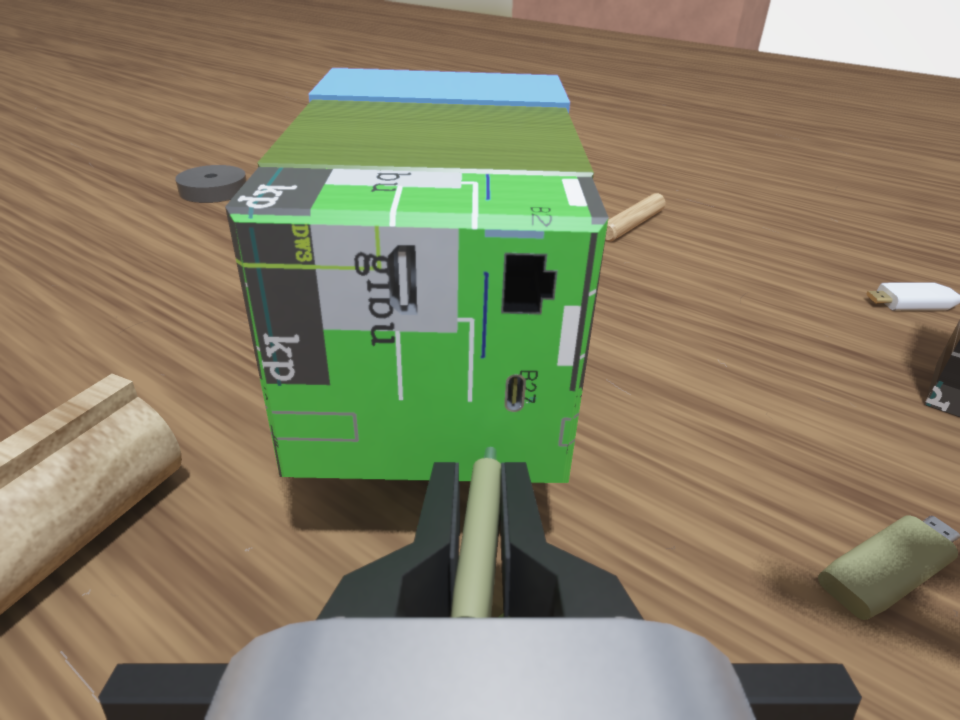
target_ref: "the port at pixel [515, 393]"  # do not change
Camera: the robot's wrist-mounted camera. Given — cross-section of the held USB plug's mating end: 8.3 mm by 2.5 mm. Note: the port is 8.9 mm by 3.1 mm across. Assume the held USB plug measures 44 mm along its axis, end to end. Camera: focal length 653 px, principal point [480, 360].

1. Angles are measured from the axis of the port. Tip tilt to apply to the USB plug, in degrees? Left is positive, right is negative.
+5°
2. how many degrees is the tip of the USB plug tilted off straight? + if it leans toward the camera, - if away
-2°
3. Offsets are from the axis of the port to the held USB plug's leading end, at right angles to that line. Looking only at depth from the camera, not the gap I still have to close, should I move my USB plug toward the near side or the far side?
Toward the near side.
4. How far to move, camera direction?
14.7 mm toward the camera.
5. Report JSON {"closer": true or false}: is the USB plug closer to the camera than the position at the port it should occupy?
{"closer": false}
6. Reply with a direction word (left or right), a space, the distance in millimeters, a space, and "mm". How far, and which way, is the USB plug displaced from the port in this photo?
left 5.8 mm
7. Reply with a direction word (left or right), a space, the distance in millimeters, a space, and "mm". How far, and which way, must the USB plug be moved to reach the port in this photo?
right 5.8 mm
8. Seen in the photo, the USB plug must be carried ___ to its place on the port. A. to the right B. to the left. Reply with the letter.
A
